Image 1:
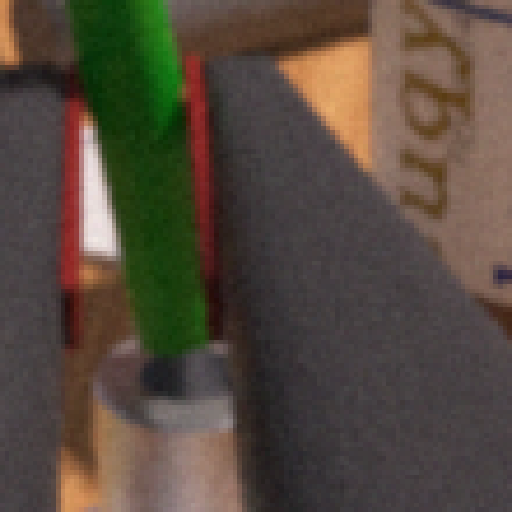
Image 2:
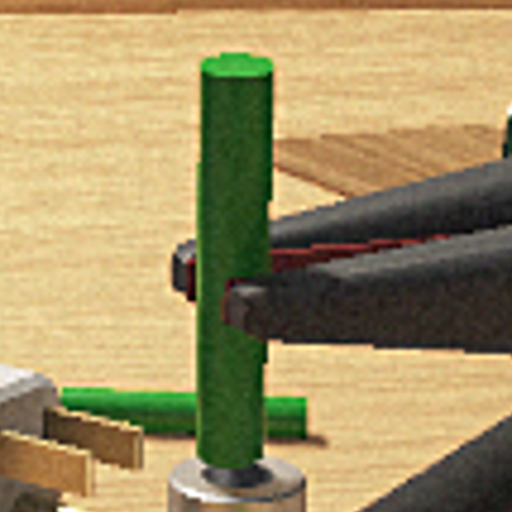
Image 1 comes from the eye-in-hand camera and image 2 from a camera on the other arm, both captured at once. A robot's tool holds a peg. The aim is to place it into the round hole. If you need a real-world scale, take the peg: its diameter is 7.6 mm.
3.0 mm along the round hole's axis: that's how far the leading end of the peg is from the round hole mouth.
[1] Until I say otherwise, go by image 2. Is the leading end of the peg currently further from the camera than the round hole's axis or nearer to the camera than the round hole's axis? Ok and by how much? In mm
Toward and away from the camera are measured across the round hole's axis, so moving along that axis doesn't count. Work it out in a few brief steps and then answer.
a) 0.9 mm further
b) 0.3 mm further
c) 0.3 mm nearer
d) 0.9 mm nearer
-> Image 2: tip at x=229, y=451, round hole at x=237, y=474
Image 1: tip at x=183, y=332, round hole at x=189, y=374
Let g be the gap along the axis, d the offset away from image 2's camera, and s the offset to the right in image 2
s ≈ -1.0 mm
In image 2 it looks 2.5 mm out along the axis: 0.94 g + 0.35 d = 2.5
In image 1 it looks -0.4 mm across the axis (right is positive): 0.91 d - 0.42 s = -0.4
Solving: g = 3.0 mm, d = -0.9 mm
=> d
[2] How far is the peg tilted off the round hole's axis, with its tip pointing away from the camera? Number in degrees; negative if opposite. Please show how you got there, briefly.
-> If it were straight, the peg would be seen about 70° from end-on
It's seen about 59° from end-on
Its rear end leans 70 - 59 = 11° nearer to the camera, so its tip points further from the camera
=> 11
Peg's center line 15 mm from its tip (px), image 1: x=147, y=159
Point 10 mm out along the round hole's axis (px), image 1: x=186, y=262
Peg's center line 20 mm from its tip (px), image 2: x=232, y=287
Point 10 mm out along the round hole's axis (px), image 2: x=240, y=389
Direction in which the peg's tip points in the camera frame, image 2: [0.01, 0.88, 0.47]
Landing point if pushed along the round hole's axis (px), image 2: x=228, y=477
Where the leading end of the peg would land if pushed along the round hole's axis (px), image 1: x=184, y=365
